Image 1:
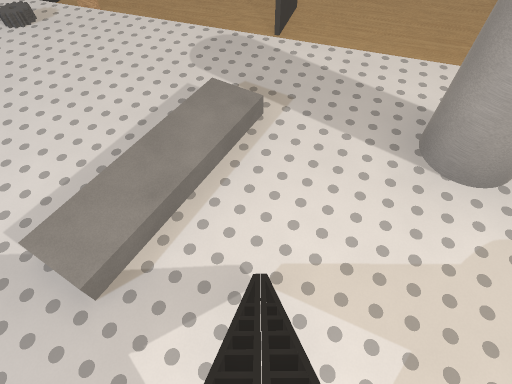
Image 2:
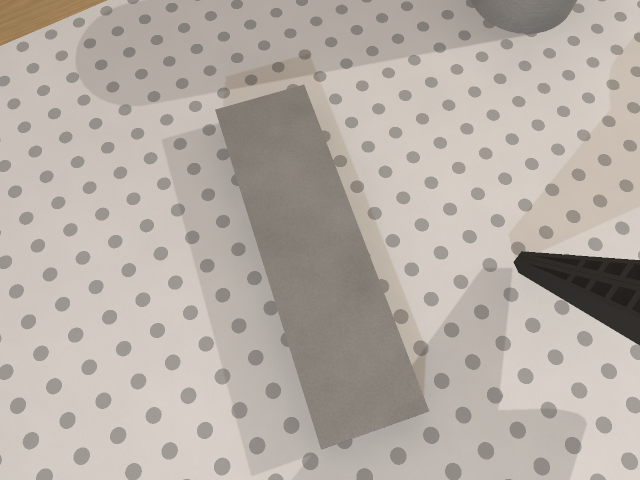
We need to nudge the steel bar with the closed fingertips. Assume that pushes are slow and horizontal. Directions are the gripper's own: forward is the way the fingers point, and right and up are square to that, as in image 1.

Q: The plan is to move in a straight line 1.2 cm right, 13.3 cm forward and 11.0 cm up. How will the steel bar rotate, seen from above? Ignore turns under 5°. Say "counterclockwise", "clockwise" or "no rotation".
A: no rotation

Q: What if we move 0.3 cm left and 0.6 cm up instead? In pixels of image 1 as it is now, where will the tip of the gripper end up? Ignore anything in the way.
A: (254, 269)

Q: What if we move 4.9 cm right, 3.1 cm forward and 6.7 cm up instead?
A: (354, 129)
